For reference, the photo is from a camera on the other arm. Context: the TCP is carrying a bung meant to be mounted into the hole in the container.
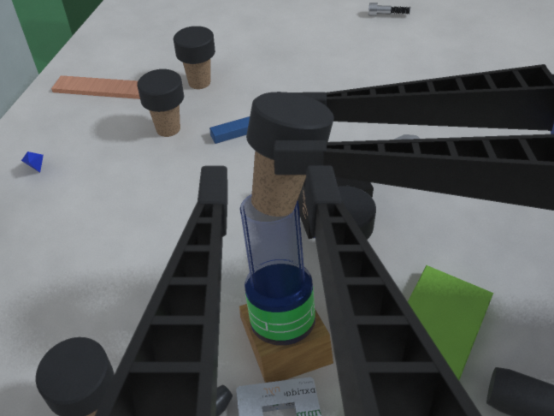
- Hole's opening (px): x=269, y=205
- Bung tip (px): x=272, y=203
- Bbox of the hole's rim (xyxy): [243, 190, 295, 221]
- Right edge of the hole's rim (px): x=295, y=202
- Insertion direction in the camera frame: [0.13, 0.83, 0.54]
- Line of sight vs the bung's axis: 58 deg
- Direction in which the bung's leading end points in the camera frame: [-0.15, 0.85, 0.50]
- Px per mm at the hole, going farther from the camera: 1.3
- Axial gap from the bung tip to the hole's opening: 0.010 m
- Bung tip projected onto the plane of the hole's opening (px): x=274, y=222
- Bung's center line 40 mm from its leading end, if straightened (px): x=263, y=122
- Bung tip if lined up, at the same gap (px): x=266, y=187
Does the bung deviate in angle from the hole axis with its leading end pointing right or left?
Left
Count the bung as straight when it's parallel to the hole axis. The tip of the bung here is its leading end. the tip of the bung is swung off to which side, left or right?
left
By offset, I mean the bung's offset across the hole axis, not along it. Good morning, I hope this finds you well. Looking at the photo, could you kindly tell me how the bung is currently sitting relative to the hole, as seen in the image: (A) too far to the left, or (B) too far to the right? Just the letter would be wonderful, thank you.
B
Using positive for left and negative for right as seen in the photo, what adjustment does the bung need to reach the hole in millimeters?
+2 mm
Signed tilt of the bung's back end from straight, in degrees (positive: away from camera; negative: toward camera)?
+2°
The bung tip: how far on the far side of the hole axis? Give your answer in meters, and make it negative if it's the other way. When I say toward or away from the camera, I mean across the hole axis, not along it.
-0.013
